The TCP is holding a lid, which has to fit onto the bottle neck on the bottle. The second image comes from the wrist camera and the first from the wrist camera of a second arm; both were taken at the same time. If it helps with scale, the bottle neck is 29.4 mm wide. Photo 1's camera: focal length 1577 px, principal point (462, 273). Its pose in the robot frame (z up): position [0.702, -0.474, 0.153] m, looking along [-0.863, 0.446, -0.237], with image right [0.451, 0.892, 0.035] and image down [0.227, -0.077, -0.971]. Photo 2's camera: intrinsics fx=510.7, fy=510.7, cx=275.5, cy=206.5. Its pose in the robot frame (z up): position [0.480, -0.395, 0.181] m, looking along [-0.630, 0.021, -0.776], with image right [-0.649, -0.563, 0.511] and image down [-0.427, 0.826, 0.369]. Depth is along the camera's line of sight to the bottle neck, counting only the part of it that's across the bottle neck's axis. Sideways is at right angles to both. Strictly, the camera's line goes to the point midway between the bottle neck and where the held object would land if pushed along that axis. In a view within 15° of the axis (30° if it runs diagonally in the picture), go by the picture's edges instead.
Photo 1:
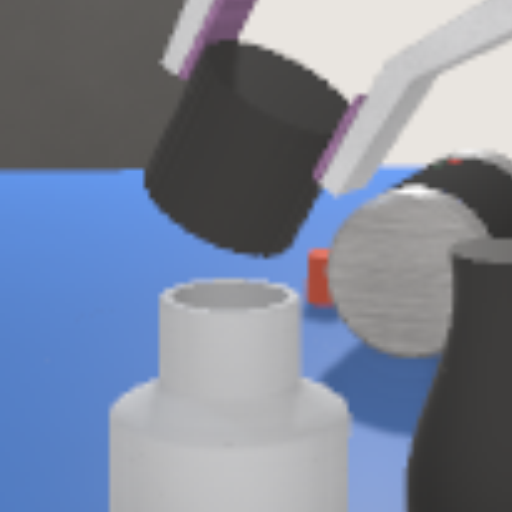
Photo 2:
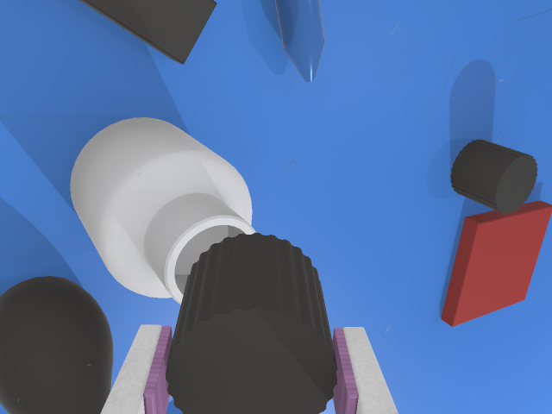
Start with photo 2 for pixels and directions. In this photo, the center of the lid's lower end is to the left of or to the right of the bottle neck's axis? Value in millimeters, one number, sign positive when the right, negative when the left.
2

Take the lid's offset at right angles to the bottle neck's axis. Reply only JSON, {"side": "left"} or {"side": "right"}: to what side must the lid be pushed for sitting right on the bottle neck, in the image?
{"side": "left"}

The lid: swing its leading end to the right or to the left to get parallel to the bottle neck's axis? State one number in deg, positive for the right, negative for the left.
-23

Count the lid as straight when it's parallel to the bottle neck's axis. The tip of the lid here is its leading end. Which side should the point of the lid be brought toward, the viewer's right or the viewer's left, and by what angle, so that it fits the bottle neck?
The viewer's left, 23°

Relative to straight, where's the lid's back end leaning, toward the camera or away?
It's leaning toward the camera.

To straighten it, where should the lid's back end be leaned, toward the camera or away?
It should be leaned away from the camera.
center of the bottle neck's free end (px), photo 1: (230, 295)
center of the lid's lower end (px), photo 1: (219, 207)
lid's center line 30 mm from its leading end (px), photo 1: (281, 87)
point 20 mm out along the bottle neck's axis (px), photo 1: (230, 202)
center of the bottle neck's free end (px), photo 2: (215, 264)
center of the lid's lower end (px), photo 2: (253, 292)
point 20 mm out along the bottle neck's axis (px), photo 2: (249, 301)
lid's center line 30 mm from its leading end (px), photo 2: (252, 378)
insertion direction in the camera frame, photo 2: [-0.51, -0.37, 0.78]
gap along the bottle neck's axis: 19 mm
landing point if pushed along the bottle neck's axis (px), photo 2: (221, 259)
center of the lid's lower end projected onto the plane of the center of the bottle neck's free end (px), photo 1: (219, 295)
